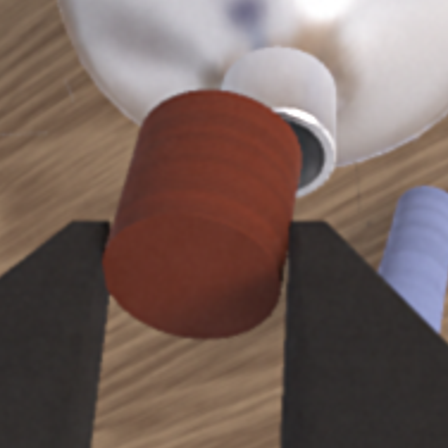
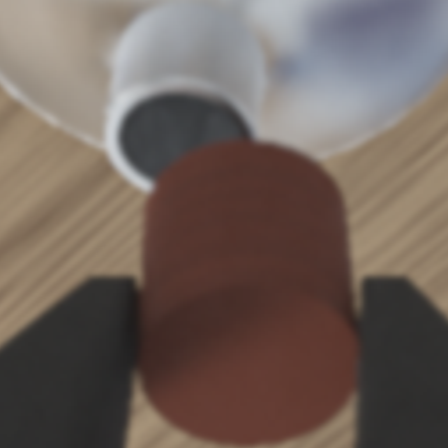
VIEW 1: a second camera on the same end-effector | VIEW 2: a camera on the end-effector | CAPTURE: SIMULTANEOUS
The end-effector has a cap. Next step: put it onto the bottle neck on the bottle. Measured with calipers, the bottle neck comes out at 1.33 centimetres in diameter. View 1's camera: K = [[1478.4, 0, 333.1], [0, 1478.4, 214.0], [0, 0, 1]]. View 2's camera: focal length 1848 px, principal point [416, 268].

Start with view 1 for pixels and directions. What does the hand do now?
Tilt the cap's tail end 5° right and 2° to the near side, pivoting on its leading end. Move the cap 6 mm right and 4 mm to the far side. Then push it straight on.

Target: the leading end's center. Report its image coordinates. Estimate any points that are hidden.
[219, 151]

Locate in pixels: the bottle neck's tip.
[275, 157]

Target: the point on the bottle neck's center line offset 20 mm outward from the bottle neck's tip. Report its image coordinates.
[270, 285]

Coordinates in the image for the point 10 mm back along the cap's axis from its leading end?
[205, 217]

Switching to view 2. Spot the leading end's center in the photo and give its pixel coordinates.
[245, 219]

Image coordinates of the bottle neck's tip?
[179, 142]

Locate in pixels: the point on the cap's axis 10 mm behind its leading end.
[248, 295]

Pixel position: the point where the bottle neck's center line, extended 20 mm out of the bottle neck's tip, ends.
[155, 301]

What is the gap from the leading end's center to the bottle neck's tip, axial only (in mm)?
5 mm

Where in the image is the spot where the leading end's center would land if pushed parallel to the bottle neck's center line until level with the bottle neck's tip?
[249, 184]

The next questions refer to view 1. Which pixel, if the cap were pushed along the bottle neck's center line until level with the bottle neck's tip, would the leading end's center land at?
[222, 123]
